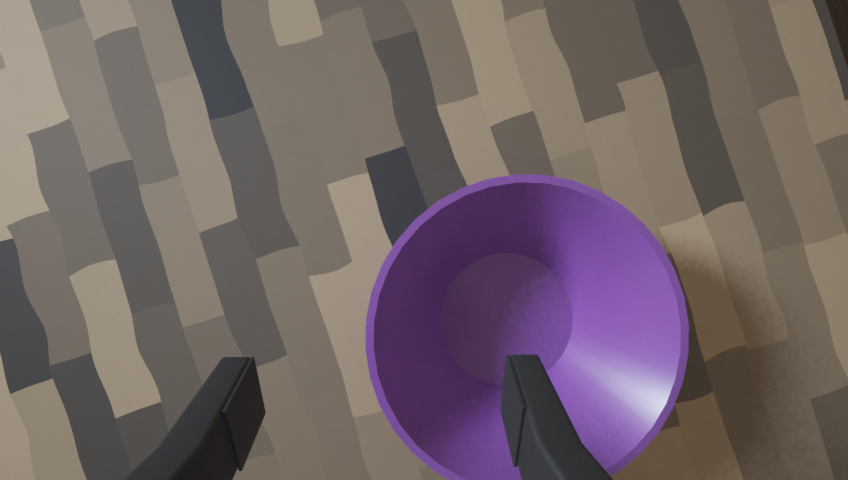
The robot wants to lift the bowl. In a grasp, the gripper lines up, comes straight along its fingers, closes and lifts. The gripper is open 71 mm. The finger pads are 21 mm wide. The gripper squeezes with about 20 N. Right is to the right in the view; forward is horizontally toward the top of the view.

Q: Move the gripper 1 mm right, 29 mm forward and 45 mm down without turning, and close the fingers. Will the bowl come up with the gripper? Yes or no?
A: No

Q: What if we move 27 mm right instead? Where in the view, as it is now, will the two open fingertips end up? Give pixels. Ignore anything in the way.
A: (353, 385) and (593, 382)

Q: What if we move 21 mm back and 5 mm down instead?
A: (265, 448) and (500, 445)

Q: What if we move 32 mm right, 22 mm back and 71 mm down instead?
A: (388, 380) and (540, 379)
